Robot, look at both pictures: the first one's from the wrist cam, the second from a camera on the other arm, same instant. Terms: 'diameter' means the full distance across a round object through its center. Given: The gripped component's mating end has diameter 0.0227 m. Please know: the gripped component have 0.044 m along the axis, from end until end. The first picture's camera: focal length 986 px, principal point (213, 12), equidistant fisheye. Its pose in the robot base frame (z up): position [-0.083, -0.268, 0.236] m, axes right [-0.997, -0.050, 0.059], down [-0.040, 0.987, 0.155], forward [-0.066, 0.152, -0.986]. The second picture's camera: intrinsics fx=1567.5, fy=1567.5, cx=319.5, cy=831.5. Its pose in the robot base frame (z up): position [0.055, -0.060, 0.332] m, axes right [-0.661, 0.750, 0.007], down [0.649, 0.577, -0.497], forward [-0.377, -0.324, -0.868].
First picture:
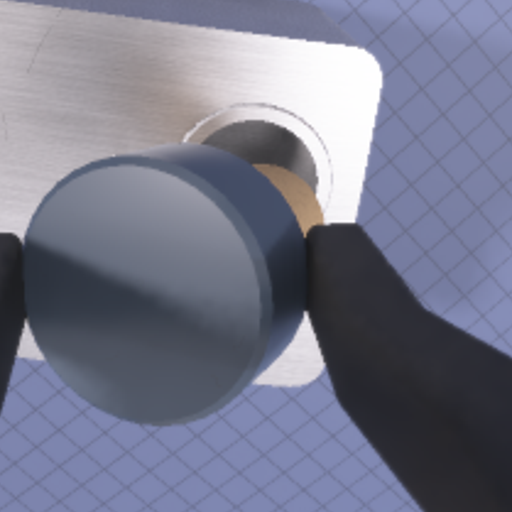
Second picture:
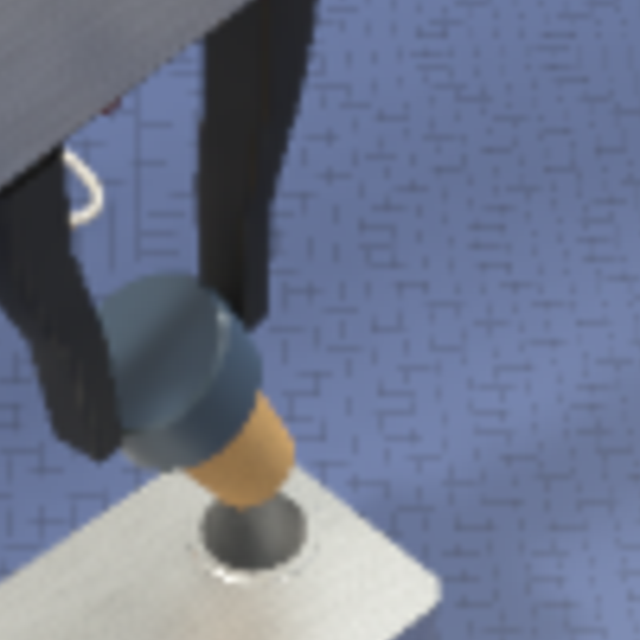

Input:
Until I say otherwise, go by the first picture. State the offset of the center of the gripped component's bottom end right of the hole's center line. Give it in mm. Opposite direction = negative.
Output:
0.0
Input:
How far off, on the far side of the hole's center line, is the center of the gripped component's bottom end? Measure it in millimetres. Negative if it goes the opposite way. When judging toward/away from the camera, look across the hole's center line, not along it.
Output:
0.0
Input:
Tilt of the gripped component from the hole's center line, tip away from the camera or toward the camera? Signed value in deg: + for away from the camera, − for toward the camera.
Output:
17
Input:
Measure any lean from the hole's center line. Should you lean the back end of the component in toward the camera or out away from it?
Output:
away
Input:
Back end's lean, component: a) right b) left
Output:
b
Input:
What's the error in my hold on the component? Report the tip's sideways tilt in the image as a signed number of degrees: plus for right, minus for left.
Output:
22°
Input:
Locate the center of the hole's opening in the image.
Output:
(251, 184)
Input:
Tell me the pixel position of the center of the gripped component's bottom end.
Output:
(264, 226)
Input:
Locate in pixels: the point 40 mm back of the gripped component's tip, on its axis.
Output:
(149, 288)
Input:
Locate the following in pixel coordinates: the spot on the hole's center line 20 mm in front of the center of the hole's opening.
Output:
(264, 226)
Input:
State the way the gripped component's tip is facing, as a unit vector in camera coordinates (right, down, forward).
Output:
[0.38, 0.02, 0.93]
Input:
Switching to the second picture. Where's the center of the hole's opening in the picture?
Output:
(254, 529)
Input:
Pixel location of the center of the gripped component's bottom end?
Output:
(251, 463)
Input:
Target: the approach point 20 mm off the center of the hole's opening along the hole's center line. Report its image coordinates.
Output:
(251, 462)
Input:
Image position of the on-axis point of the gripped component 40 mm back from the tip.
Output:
(154, 361)
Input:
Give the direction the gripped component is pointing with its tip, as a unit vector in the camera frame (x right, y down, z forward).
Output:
[0.39, 0.24, 0.89]
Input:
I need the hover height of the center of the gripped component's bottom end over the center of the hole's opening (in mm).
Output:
19.8 mm
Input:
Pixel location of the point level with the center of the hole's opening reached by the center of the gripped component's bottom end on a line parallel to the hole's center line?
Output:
(254, 528)
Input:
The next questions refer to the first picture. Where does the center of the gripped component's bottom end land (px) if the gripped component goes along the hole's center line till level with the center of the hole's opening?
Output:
(252, 184)
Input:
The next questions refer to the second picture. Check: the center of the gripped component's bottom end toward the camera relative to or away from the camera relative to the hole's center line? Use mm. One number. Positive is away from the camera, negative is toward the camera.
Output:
0.0
